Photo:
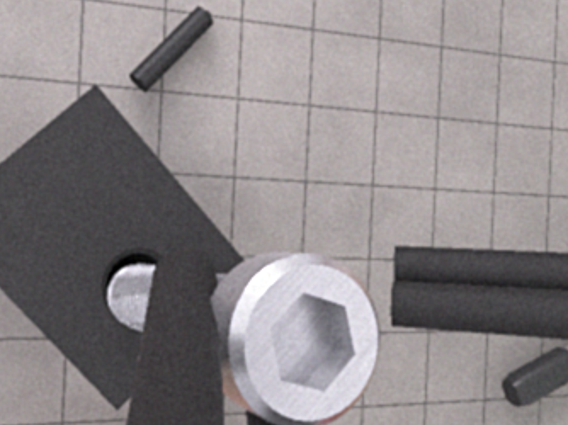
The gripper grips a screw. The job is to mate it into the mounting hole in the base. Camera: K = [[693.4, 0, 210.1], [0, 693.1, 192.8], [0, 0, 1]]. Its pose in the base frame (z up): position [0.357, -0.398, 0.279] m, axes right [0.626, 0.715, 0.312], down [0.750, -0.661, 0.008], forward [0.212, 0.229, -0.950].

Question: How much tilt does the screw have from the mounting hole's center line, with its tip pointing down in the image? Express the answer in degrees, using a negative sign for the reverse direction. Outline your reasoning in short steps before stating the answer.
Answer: Tip at (137, 294)
50 mm back along its center line: (193, 310)
If it were straight, that would be at (179, 324)
The difference has a component of 13.0 px up in the image
At about 3.97 px/mm, that's 13.0 / 3.97 = 3.3 mm
Its rear end leans asin(3.3 / 50) = 4° that way, so its tip points down in the image
Final answer: +4
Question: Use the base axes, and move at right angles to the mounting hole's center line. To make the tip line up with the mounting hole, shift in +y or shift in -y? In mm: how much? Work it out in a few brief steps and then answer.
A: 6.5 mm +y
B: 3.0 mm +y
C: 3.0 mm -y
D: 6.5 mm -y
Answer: Move right ≈ 2.2 mm, along [0.66, 0.75, 0.00]
Move down in the image ≈ -2.1 mm, along [0.75, -0.66, 0.00]
y: 2.2 × 0.75 + -2.1 × -0.66 = 3.0 mm
Final answer: B
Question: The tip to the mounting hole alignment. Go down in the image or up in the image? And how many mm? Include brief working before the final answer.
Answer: Tip at (137, 294), mounting hole at (138, 284)
Gap along the axis ≈ 7.9 mm
Pushed straight in, it lands at (131, 291)
Its miss has a component of 6.4 px down in the image
Scale that way ≈ 3.02 px/mm
Offset = 6.4 / 3.02 = 2.1 mm
Final answer: Up, 2.1 mm
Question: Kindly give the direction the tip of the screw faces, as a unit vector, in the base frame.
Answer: [0.00, -0.10, -0.99]
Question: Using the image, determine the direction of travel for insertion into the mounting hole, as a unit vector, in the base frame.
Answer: [0.00, 0.00, -1.00]
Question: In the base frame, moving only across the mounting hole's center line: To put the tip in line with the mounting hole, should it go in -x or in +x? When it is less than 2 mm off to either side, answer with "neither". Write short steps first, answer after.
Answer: Move right ≈ 2.2 mm, along [0.66, 0.75, 0.00]
Move down in the image ≈ -2.1 mm, along [0.75, -0.66, 0.00]
x: 2.2 × 0.66 + -2.1 × 0.75 = -0.1 mm
Final answer: neither
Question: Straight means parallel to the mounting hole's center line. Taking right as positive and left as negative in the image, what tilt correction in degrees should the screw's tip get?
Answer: 4°
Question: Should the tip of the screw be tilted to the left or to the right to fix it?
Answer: The tip should be tilted to the right.
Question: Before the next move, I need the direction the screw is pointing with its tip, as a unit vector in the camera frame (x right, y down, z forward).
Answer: [-0.38, 0.06, 0.92]
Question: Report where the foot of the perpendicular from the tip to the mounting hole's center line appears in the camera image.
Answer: (143, 287)
